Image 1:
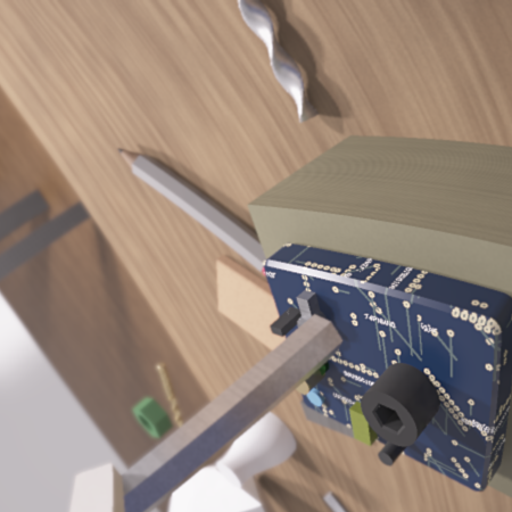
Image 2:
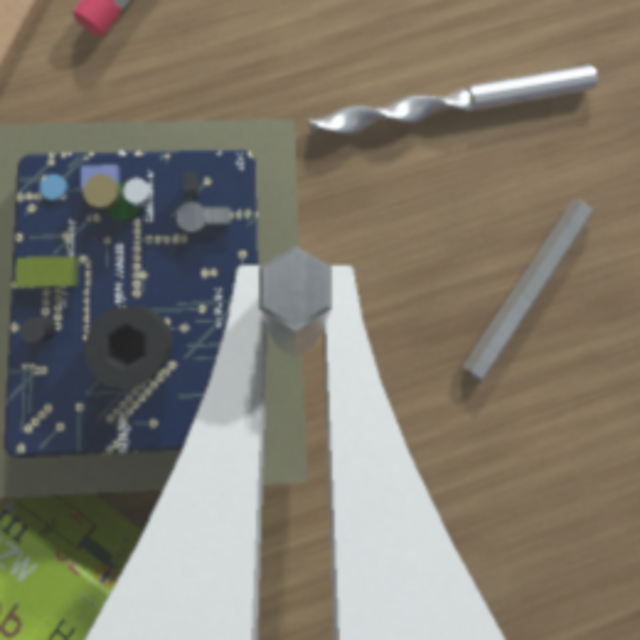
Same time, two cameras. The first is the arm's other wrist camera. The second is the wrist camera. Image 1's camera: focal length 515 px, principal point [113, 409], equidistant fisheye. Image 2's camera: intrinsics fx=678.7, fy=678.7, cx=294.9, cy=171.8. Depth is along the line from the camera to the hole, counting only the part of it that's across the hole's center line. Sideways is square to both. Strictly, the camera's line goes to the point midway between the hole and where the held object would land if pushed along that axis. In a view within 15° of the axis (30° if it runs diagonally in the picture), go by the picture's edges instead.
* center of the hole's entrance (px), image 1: [388, 419]
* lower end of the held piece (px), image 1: [328, 331]
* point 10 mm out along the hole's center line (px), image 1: [358, 453]
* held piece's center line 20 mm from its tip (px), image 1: [231, 415]
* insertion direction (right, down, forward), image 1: [0.76, -0.63, 0.19]
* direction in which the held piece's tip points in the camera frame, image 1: [0.78, -0.62, 0.08]
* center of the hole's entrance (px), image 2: [125, 346]
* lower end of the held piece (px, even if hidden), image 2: [295, 336]
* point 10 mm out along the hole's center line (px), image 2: [113, 349]
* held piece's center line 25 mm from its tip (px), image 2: [295, 322]
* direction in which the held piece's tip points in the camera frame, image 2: [0.00, 0.30, 0.95]
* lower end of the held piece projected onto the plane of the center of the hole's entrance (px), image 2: [291, 334]
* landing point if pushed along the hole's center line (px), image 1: [365, 294]

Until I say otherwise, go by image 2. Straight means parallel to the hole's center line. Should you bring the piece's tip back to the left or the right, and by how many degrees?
The left, 3.2°

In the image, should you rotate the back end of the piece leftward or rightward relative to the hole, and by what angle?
Rightward, 3.2°

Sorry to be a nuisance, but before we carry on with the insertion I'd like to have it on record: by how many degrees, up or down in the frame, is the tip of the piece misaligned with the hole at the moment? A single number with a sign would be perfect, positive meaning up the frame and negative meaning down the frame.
-5.8°

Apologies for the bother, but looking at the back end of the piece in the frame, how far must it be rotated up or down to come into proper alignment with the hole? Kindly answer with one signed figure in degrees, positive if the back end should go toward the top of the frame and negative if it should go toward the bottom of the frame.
-5.8°

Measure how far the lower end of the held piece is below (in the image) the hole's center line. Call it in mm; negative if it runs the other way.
-2.0

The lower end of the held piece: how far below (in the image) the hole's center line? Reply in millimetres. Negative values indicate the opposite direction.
-2.0

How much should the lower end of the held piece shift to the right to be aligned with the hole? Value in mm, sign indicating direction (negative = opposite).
-28.4

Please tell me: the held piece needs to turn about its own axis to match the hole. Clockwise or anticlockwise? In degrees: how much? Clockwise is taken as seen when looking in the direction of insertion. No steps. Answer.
anticlockwise, 2.1°
